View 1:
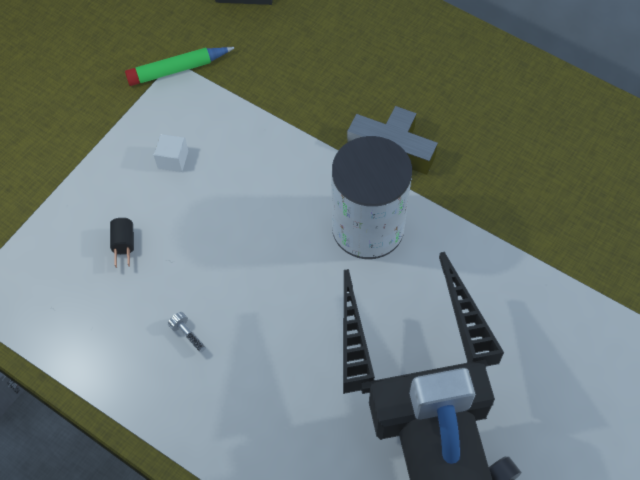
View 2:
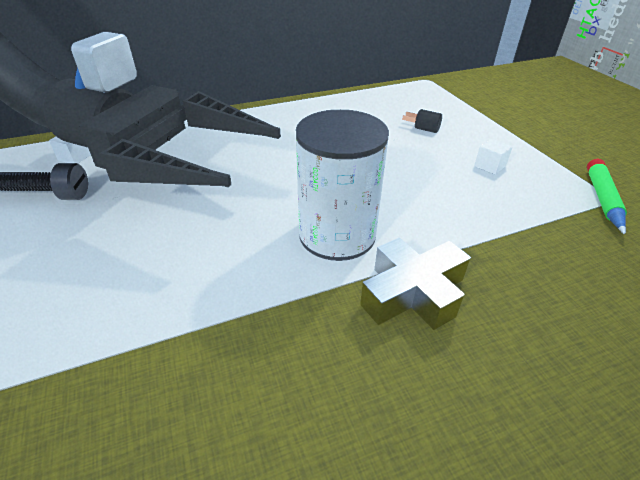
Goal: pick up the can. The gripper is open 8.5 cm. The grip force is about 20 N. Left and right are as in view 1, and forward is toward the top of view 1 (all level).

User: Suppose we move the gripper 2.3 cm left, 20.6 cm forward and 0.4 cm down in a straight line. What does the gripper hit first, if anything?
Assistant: The can
